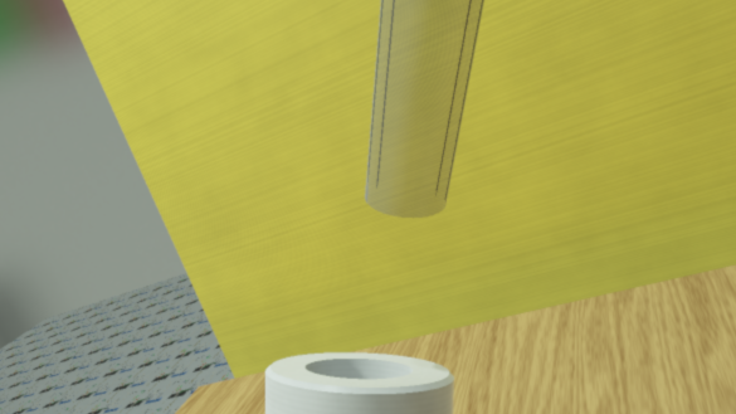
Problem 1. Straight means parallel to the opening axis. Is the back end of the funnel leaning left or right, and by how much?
Right, 5°
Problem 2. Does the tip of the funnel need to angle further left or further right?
Further right
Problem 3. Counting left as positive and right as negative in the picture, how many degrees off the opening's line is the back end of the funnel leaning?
-5°
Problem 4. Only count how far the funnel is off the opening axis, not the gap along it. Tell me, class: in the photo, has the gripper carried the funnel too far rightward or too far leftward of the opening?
It has carried it too far rightward.
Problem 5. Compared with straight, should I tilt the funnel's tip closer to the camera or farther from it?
Closer to the camera.
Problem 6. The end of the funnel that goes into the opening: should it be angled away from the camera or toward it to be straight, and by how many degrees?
Toward the camera, 27°
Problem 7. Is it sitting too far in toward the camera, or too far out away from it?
Too far in toward the camera
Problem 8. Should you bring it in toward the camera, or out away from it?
Out away from it
